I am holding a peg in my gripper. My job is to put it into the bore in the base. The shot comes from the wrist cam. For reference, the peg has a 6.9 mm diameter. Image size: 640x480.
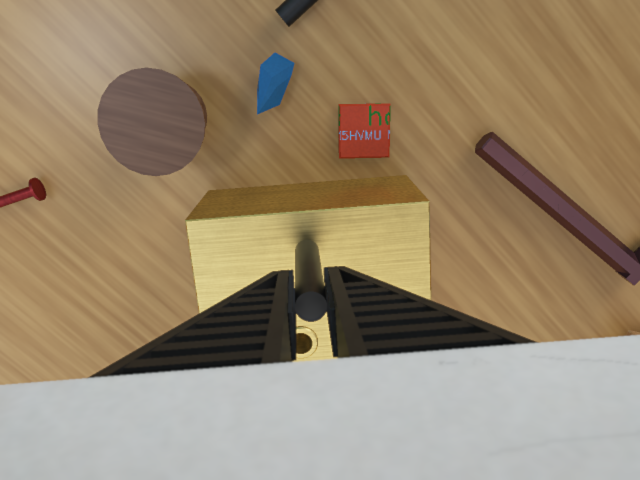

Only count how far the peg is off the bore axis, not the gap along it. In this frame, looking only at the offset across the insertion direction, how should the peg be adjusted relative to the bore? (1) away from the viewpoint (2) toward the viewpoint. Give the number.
1
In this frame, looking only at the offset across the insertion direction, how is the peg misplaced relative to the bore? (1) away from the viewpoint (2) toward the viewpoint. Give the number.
2
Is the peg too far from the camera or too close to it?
Too close to the camera, by 31.2 mm.
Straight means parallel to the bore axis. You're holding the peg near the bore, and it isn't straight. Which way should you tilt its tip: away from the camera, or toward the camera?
toward
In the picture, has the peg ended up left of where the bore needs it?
No
